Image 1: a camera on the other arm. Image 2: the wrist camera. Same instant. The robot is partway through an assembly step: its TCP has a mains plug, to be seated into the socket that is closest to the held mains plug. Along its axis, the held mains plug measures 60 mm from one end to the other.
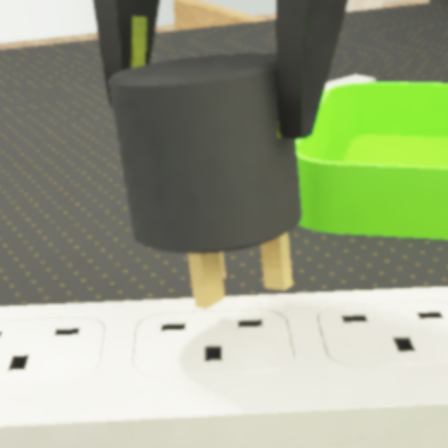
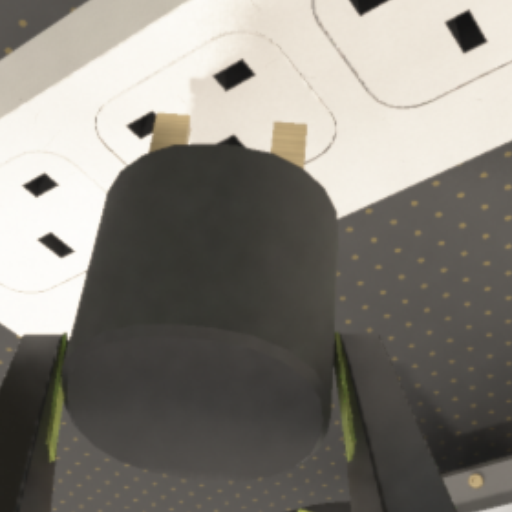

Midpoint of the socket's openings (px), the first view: x=212, y=340
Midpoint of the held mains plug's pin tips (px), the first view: x=226, y=294
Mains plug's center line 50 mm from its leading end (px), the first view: x=203, y=106
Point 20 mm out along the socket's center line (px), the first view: x=209, y=274
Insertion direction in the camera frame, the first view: [0.02, 0.87, 0.50]
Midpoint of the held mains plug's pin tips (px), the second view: x=230, y=162
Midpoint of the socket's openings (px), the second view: x=216, y=130
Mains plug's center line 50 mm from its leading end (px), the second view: x=200, y=366
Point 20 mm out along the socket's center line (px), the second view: x=216, y=199
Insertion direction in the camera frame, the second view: [0.01, -0.81, 0.59]
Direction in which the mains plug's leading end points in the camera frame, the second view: [0.12, -0.78, 0.61]
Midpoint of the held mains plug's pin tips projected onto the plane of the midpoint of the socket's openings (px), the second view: x=229, y=117
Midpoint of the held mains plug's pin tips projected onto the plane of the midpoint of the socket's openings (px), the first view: x=227, y=337
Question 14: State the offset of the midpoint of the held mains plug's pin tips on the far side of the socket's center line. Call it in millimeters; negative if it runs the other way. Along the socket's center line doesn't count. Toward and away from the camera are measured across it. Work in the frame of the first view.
1
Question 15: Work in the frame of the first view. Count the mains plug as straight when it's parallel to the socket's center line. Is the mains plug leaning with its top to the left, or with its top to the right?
Top to the left
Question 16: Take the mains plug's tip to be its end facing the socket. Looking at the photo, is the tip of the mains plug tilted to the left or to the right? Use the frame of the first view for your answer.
To the right.
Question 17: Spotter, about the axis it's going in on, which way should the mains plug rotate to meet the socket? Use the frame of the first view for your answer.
Counterclockwise
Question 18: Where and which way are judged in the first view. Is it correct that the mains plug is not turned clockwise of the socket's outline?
No
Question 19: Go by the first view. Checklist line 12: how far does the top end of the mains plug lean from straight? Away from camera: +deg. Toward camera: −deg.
5°
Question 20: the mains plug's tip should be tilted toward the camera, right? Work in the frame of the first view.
no
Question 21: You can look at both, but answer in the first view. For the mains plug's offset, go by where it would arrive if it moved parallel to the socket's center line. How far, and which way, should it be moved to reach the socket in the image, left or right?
4 mm left
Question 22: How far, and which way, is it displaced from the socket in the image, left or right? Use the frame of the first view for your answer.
4 mm right
